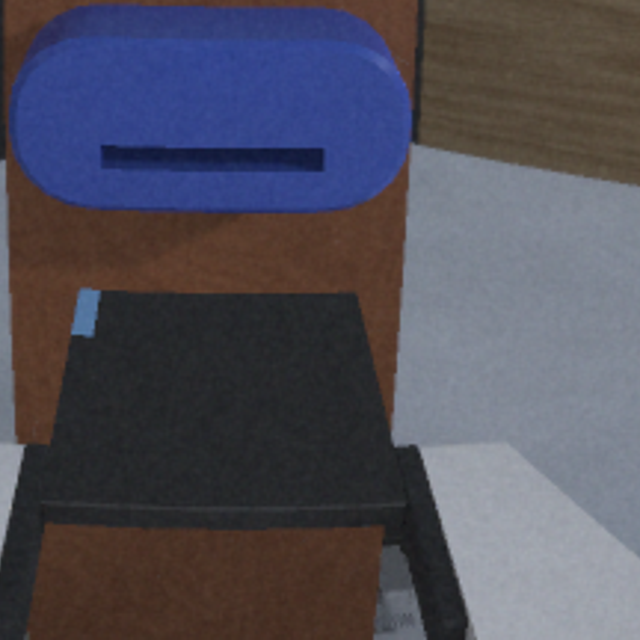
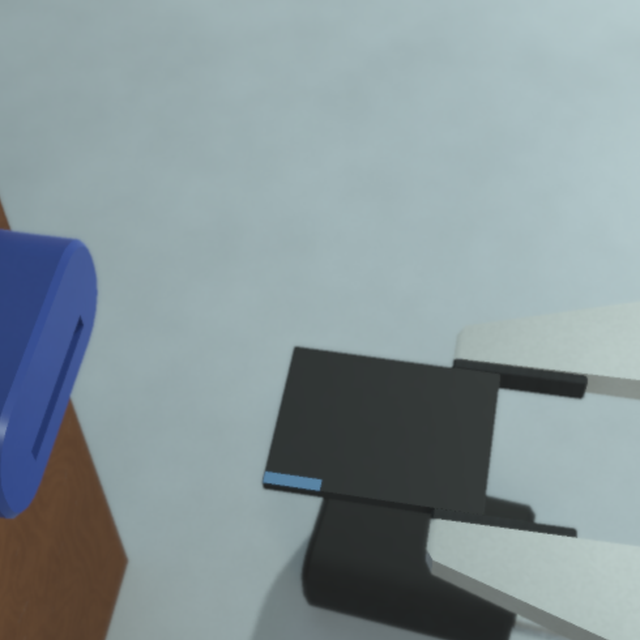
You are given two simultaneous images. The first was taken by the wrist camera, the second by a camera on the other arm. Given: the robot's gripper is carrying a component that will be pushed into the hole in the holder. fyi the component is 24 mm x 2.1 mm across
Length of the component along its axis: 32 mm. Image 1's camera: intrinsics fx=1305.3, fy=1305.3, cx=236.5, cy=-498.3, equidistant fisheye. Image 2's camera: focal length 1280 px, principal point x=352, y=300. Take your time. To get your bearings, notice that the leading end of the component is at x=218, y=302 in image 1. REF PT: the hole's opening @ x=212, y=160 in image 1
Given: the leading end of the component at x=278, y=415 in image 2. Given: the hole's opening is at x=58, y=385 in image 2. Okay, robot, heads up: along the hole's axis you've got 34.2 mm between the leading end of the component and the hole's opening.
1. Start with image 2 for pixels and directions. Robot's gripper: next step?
It's lined up and straight, so push it straight in.
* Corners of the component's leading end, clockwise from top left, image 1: x=80, y=287, x=356, y=291, x=355, y=310, x=80, y=307
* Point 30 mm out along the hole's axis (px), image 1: x=216, y=281
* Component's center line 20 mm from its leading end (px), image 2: x=411, y=433
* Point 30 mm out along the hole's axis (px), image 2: x=251, y=412
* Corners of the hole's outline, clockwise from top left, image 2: x=80, y=314, x=83, y=325, x=35, y=461, x=31, y=451
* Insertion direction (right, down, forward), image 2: [-0.99, -0.12, 0.11]
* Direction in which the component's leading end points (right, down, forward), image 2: [-0.99, -0.13, 0.10]
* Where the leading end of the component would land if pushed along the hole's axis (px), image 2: x=58, y=385
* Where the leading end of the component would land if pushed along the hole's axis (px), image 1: x=213, y=159
